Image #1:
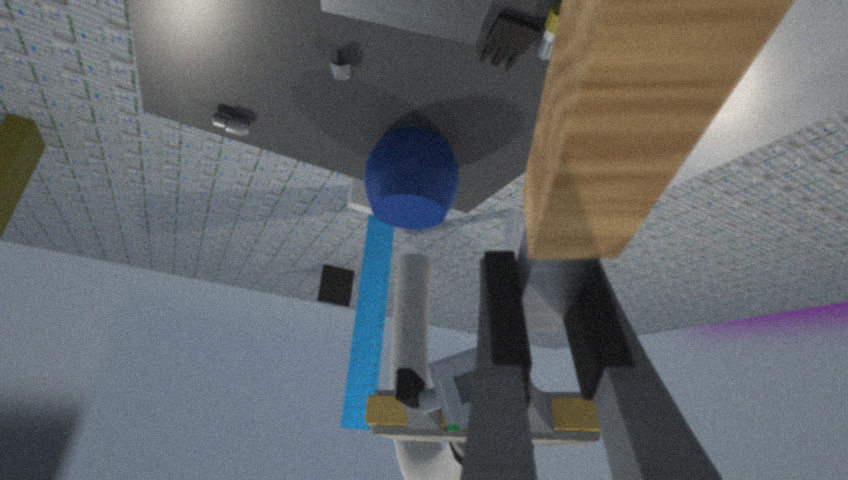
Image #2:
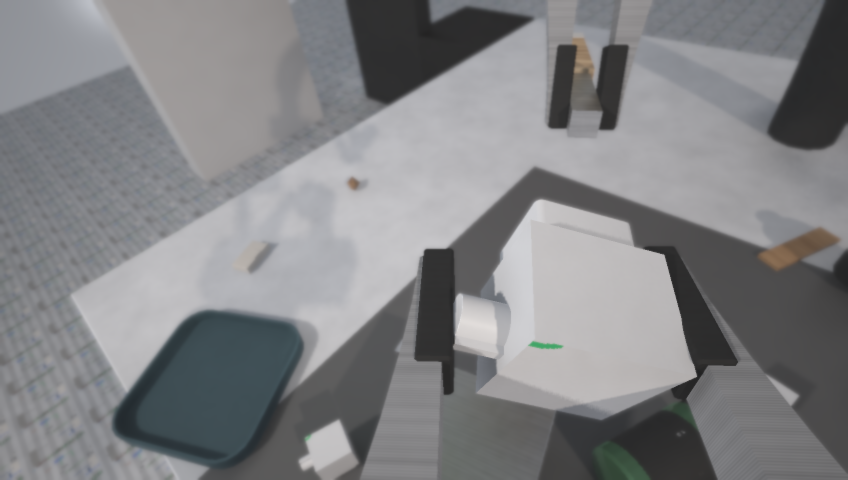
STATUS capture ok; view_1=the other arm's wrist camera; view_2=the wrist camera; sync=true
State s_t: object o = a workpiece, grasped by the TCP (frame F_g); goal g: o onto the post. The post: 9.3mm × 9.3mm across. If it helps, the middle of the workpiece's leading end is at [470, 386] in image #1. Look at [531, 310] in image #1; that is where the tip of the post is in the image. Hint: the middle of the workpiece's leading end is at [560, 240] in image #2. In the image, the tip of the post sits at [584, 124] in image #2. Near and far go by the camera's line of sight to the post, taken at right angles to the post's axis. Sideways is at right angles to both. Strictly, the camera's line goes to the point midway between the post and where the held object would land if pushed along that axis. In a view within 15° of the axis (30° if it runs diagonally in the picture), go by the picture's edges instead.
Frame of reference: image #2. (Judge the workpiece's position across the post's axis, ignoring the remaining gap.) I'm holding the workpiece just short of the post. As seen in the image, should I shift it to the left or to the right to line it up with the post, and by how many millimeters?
To the right, 10.3 mm
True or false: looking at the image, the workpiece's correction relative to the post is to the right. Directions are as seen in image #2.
True
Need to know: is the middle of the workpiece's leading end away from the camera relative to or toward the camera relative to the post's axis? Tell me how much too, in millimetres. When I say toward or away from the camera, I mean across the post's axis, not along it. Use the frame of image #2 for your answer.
Toward, 6.4 mm
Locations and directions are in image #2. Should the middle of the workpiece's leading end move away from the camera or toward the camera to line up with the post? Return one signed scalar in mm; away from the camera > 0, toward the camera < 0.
6.4
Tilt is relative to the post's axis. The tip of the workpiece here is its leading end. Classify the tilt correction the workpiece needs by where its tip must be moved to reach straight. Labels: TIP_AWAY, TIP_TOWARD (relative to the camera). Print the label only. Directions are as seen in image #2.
TIP_AWAY
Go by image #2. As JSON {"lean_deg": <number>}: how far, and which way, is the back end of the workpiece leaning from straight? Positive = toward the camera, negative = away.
{"lean_deg": -12}
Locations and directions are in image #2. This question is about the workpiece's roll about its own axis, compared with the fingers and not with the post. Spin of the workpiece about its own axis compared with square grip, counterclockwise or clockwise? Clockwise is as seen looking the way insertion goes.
Clockwise
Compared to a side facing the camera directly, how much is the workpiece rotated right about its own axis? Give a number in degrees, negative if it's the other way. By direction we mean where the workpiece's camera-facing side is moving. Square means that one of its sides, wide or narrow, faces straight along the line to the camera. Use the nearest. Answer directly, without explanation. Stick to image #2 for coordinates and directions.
31
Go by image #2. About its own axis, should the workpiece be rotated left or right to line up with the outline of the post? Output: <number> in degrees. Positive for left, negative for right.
18
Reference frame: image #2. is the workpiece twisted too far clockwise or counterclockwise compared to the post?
clockwise
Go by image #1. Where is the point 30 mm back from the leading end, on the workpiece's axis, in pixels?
[471, 385]
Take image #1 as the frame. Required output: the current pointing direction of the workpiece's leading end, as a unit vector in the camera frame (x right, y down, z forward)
[-0.12, -0.30, -0.95]
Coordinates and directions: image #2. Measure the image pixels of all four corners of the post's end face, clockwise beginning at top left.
[572, 110], [602, 111], [596, 138], [567, 137]
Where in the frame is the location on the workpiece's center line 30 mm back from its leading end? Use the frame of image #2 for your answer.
[572, 375]
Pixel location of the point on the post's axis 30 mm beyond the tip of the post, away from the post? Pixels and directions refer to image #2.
[595, 171]
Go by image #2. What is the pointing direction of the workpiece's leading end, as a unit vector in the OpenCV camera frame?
[0.12, -0.79, 0.61]
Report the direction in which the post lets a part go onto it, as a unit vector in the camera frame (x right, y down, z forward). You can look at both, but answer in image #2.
[0.18, -0.64, 0.75]
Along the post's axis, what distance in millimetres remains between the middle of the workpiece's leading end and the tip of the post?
65.3 mm
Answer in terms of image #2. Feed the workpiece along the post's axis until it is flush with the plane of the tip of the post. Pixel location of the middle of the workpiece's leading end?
[548, 114]
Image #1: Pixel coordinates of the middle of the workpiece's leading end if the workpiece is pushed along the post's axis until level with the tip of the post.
[478, 323]
